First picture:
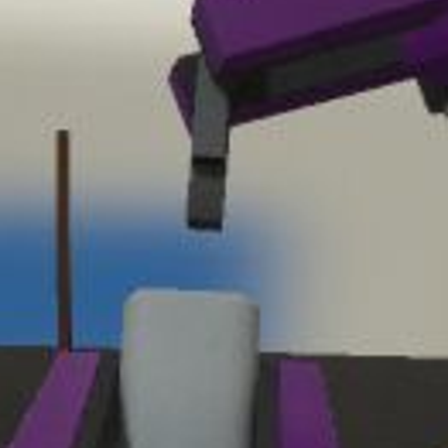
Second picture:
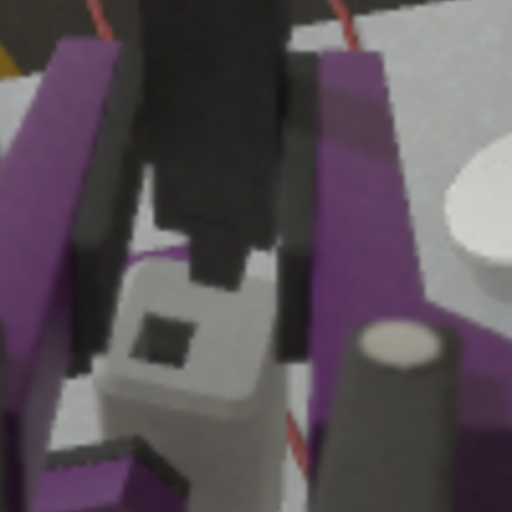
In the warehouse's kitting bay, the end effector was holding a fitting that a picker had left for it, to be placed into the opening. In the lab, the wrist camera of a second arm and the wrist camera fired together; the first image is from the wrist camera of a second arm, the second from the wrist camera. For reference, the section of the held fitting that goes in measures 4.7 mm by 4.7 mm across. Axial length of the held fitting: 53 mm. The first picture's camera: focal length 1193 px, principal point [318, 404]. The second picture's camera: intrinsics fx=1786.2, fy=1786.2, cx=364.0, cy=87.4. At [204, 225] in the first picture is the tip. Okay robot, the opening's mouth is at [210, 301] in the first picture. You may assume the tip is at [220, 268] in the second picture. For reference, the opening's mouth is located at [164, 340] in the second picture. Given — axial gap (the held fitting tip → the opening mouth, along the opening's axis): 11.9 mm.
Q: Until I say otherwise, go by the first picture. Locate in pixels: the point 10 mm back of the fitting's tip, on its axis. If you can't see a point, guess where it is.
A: [210, 154]

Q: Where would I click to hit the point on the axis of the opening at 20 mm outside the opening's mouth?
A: [217, 153]

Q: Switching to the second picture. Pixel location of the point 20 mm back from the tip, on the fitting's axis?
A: [218, 136]

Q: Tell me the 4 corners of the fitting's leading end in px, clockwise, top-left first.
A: [203, 243], [251, 253], [238, 294], [189, 283]

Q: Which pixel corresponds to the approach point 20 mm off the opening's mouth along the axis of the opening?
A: [158, 216]

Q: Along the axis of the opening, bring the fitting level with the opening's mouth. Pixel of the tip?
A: [220, 338]

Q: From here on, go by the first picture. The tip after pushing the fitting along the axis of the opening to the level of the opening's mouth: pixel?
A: [199, 311]

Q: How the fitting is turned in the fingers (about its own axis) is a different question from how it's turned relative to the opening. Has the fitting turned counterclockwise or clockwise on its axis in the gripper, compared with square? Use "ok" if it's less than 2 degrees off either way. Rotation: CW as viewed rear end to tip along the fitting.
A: clockwise

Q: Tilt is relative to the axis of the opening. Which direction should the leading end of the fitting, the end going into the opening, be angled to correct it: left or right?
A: right

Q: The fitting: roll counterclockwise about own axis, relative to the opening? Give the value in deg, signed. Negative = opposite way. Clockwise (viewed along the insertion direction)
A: -1

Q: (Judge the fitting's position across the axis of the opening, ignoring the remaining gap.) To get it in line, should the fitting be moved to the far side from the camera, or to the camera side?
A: To the camera side, 5.4 mm.

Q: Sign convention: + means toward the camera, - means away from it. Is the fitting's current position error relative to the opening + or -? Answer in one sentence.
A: The error is -.
